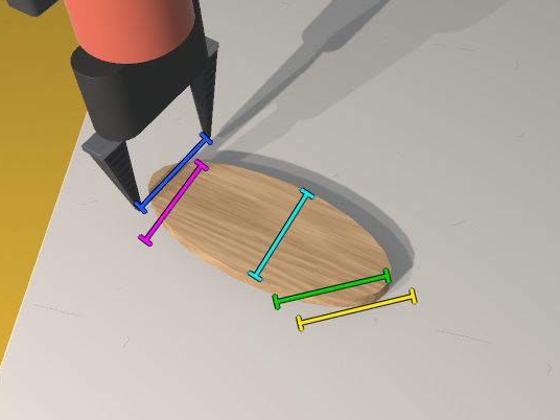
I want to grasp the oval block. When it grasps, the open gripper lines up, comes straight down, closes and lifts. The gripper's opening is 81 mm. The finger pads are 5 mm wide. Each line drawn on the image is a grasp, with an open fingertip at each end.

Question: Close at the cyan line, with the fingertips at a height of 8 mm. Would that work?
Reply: No
